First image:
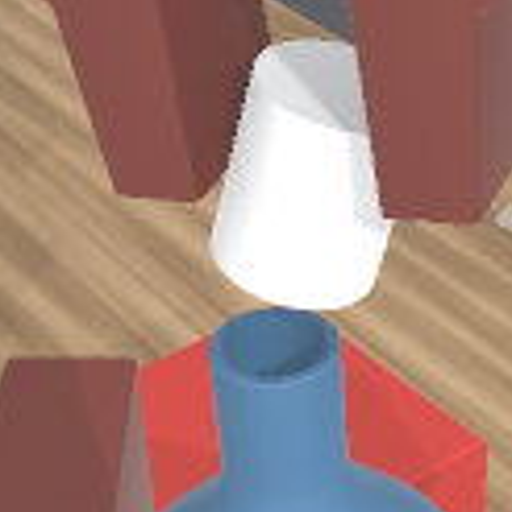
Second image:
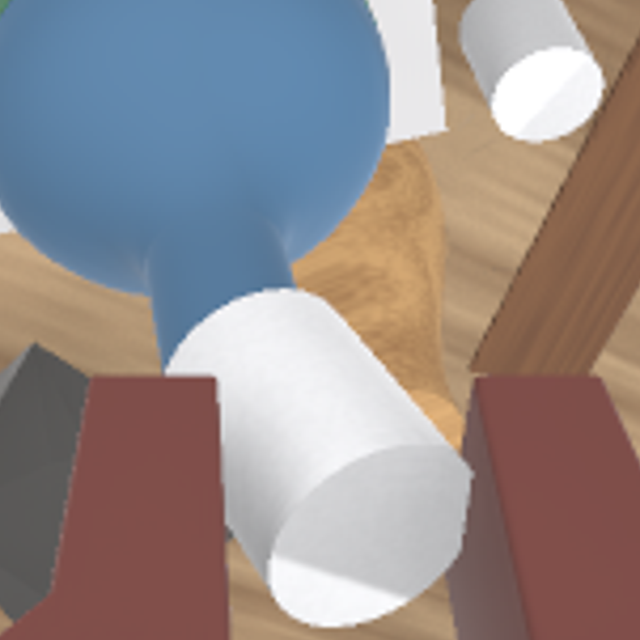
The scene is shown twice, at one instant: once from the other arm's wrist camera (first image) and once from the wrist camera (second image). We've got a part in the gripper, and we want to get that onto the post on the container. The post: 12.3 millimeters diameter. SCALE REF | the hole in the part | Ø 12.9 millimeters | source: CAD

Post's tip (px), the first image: (274, 344)
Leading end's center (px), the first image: (292, 259)
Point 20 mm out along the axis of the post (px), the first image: (257, 160)
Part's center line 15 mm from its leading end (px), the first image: (330, 125)
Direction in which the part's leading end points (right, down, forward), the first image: [-0.23, 0.79, 0.57]
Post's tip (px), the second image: (240, 373)
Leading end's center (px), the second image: (253, 374)
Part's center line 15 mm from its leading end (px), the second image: (345, 498)
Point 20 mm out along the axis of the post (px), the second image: (283, 566)
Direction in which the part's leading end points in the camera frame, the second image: [-0.35, -0.53, 0.77]
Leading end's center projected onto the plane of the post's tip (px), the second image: (241, 322)
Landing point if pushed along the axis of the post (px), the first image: (296, 310)
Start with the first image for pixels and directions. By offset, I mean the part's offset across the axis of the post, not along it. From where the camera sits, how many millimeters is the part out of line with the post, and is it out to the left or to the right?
2.4 mm, to the right
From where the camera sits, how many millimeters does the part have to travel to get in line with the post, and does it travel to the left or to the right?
2.4 mm, to the left
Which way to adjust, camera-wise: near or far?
Near.
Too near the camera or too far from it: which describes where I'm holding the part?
Too far from it.
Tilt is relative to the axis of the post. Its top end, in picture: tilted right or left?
right
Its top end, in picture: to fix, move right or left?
left
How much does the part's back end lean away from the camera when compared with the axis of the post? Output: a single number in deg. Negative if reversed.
-2
